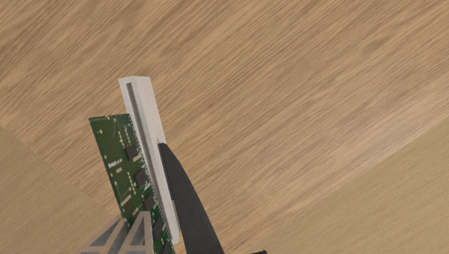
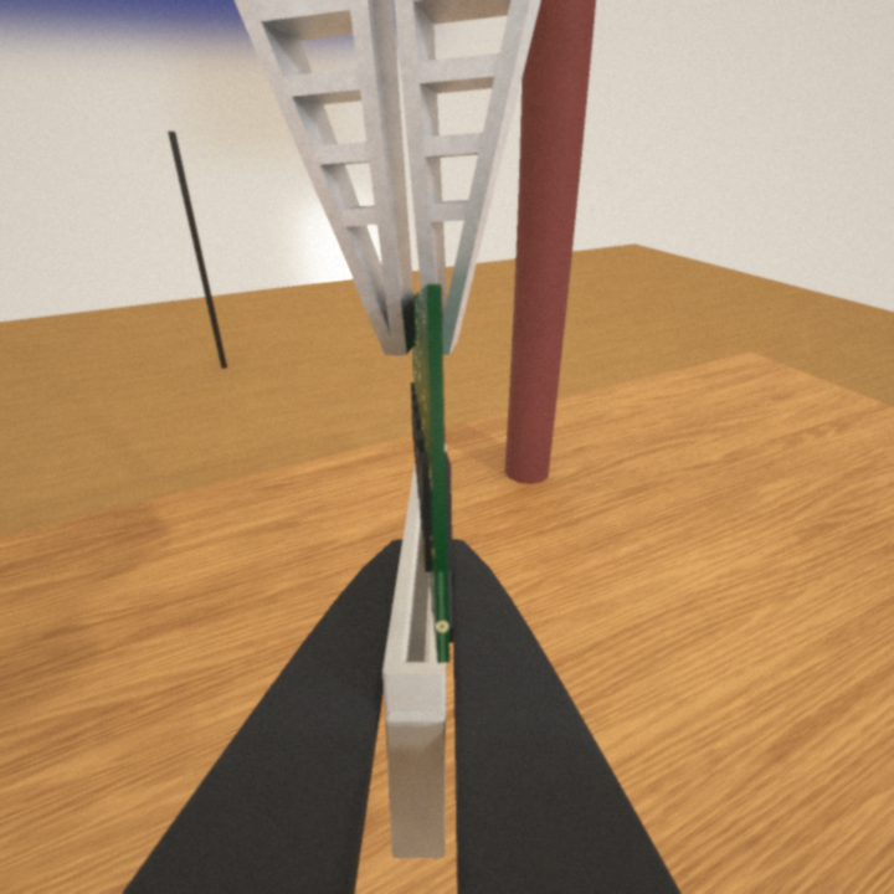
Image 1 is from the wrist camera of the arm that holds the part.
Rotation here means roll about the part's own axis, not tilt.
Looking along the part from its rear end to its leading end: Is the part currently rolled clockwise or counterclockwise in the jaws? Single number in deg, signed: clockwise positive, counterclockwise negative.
-15.7
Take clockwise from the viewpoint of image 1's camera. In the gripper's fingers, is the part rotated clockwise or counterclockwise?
counterclockwise
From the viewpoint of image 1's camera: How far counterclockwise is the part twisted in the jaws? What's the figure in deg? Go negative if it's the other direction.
15.7
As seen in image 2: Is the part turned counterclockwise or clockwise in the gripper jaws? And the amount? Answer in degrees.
15.7° counterclockwise
